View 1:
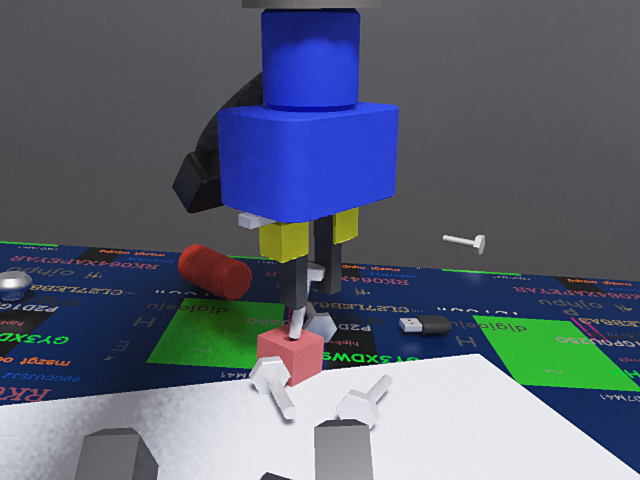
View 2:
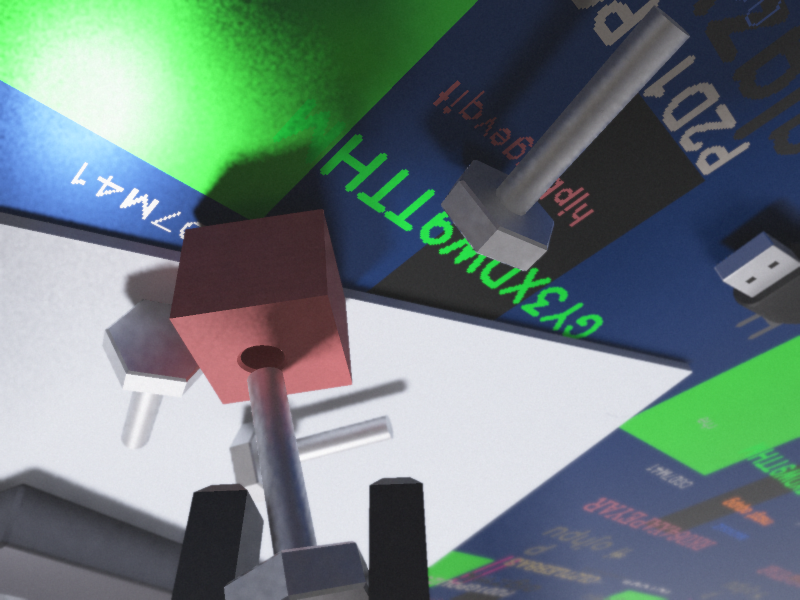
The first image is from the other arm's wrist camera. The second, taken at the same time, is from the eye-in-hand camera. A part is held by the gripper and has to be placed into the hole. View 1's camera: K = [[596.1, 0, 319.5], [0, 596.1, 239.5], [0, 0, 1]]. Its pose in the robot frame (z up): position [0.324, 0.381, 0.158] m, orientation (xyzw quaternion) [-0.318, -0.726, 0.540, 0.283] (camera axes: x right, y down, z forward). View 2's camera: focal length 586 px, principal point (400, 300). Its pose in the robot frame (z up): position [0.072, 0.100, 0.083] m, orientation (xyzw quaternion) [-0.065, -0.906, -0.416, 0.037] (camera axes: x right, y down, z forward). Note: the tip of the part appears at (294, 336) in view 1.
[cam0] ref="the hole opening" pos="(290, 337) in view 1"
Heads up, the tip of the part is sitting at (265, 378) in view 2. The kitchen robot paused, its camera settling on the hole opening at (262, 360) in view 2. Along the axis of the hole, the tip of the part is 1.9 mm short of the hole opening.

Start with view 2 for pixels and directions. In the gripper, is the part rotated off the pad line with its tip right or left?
left
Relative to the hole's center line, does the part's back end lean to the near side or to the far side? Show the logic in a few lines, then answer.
If it were straight, the part would be seen about 56° from end-on
It's seen about 55° from end-on
Its back end leans 56 - 55 = 1° to the near side, so its tip points to the far side
=> near side
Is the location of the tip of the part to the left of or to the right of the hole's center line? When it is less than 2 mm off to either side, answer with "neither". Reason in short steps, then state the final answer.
Tip at (265, 378), hole at (262, 360)
Gap along the axis ≈ 1.9 mm
Pushed straight in, it lands at (265, 369)
Its miss has a component of 3.2 px right
Scale that way ≈ 5.76 px/mm
Offset = 3.2 / 5.76 = 0.6 mm
=> neither
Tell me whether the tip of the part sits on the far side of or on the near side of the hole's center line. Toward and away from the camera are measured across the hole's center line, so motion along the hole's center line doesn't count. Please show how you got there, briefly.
View 2: tip at (265, 378), hole at (262, 360)
View 1: tip at (294, 336), hole at (290, 337)
Let g be the gap along the axis, d the offset away from view 2's camera, and s the offset to the right in view 2
s ≈ 0.6 mm
In view 2 it looks 3.1 mm out along the axis: 0.81 g + 0.58 d = 3.1
In view 1 it looks 0.9 mm out along the axis: 0.91 g - 0.35 d + 0.22 s = 0.9
Solving: g = 1.9 mm, d = 2.7 mm
=> far side
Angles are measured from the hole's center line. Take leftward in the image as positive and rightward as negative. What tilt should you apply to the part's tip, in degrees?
-9°
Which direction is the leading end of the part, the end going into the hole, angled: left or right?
left
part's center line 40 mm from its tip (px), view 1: (307, 265)
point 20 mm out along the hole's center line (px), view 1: (292, 303)
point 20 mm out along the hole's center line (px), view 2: (258, 466)
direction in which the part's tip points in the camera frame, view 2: [-0.29, -0.72, 0.63]
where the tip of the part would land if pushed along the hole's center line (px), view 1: (294, 339)
